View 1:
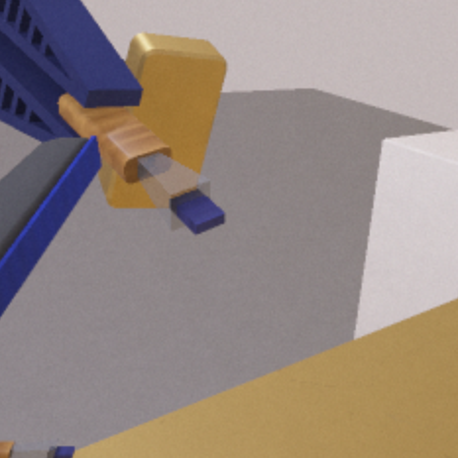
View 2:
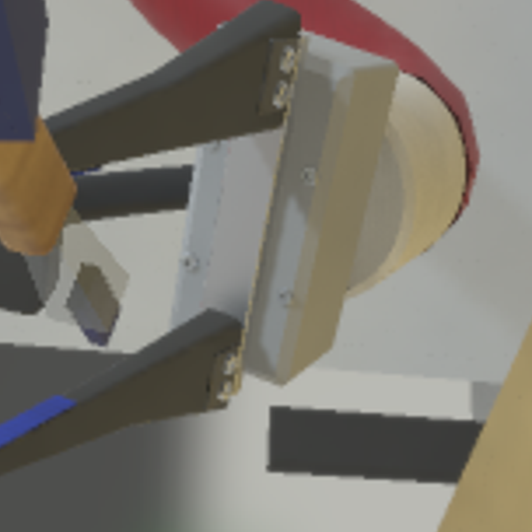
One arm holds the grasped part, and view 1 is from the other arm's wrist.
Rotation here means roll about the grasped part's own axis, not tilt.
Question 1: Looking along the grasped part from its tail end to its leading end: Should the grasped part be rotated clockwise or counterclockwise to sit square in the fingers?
counterclockwise
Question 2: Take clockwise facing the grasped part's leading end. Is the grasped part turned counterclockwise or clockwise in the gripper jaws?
counterclockwise
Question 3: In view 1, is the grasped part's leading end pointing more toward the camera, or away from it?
toward
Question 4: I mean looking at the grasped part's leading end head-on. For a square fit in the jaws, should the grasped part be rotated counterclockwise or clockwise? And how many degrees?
clockwise, 15°
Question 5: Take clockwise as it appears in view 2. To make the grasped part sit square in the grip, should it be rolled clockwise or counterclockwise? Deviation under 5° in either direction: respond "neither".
counterclockwise
